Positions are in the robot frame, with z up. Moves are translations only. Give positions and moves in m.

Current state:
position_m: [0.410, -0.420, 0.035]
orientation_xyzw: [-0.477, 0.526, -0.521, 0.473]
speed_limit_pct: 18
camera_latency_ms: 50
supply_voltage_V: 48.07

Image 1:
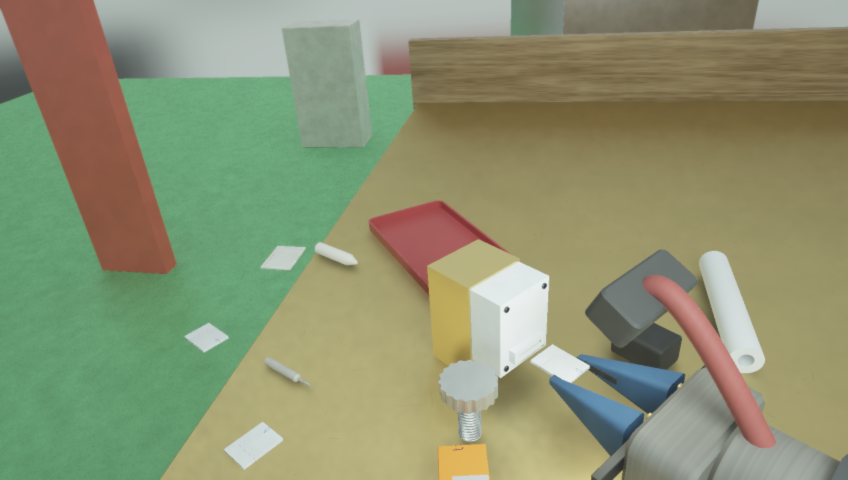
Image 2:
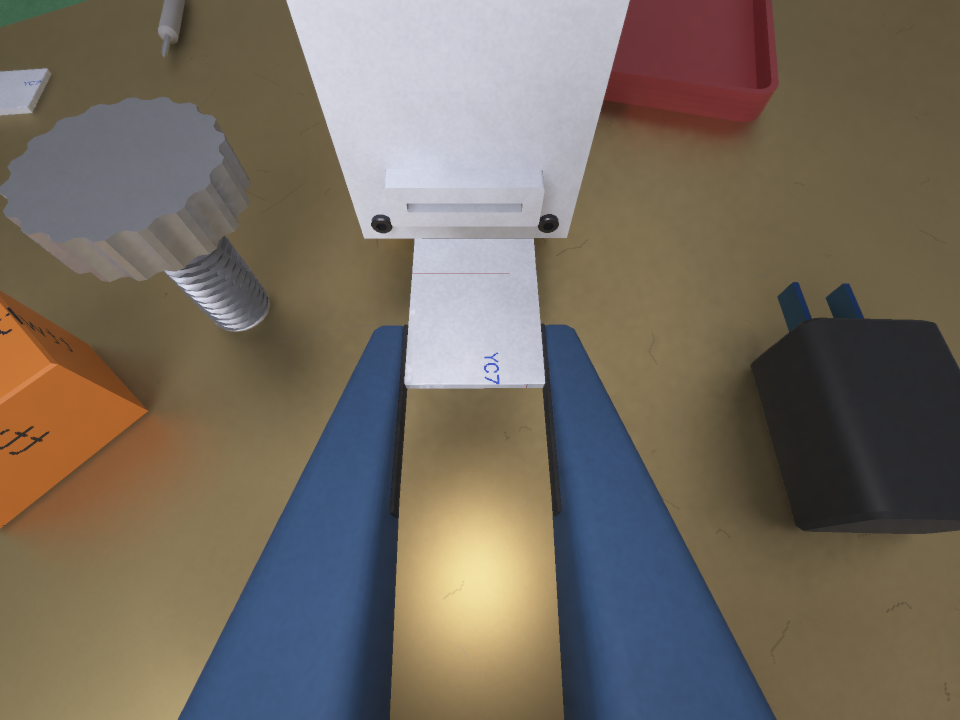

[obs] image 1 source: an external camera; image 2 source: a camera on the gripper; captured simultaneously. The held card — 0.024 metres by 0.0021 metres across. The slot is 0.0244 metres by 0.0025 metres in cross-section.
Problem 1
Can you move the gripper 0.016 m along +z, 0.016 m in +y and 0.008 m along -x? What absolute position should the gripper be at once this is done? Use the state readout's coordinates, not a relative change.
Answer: [0.402, -0.404, 0.051]
